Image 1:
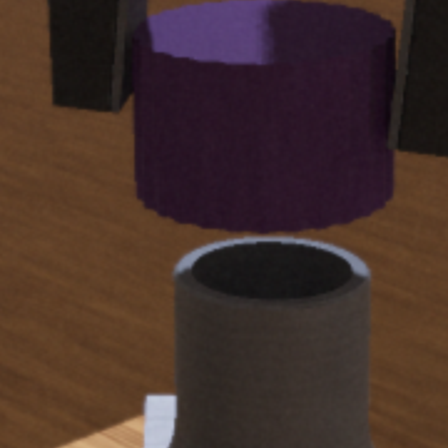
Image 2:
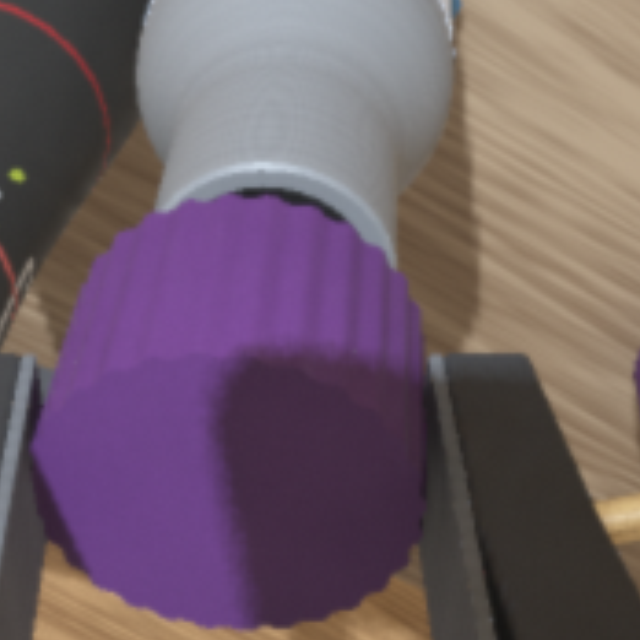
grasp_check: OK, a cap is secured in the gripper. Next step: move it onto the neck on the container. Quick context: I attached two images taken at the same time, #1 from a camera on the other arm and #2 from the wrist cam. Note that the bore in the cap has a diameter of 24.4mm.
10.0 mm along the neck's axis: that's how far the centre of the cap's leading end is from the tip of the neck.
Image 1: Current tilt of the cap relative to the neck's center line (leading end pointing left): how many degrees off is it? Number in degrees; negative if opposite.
0

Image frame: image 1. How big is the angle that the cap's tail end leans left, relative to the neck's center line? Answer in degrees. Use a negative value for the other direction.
0

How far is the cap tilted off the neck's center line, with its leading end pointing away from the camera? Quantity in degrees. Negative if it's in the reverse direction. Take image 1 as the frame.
0

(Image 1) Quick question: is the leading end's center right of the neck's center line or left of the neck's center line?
Left

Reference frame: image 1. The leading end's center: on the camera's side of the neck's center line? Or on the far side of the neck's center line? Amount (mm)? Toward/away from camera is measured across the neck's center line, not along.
0 mm
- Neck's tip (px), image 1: x=271, y=269
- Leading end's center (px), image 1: x=263, y=189
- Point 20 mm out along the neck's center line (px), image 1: x=272, y=106
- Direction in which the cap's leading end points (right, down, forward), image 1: [0.04, 0.96, 0.28]
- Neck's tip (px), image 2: x=268, y=277
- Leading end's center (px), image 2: x=248, y=345
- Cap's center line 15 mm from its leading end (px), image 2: x=230, y=468
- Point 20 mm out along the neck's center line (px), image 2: x=249, y=425
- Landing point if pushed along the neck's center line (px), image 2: x=258, y=276
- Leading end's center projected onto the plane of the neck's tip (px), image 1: x=263, y=269
